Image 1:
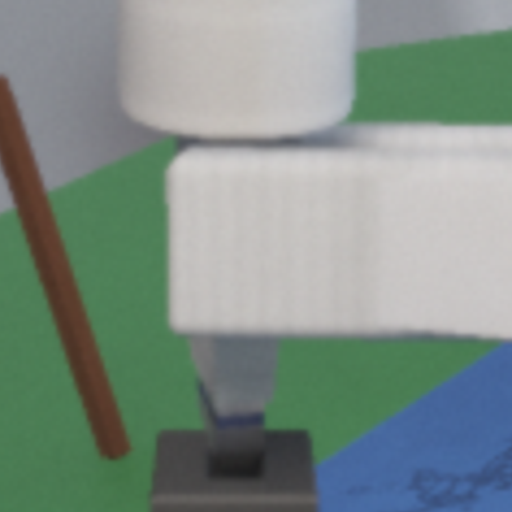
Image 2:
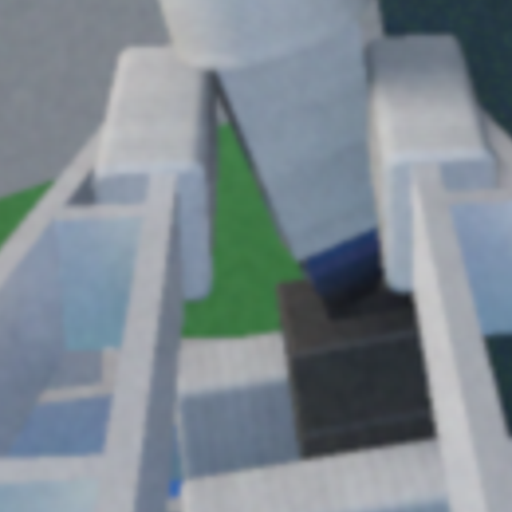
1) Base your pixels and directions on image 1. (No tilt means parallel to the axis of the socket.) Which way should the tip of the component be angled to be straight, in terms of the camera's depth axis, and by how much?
Toward the camera, 8°
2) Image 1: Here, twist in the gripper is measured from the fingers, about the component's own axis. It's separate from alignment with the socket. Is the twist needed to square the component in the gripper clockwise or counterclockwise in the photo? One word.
clockwise
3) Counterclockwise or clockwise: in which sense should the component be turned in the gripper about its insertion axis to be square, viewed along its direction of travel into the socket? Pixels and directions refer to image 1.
Clockwise
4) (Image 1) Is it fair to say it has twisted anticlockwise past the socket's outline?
Yes
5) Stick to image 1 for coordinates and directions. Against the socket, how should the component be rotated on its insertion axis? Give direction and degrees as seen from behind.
Clockwise 12°
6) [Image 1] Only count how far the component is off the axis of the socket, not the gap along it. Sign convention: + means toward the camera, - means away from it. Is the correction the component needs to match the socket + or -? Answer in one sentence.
The correction is -.
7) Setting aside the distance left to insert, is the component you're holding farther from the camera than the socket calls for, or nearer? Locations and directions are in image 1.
Nearer
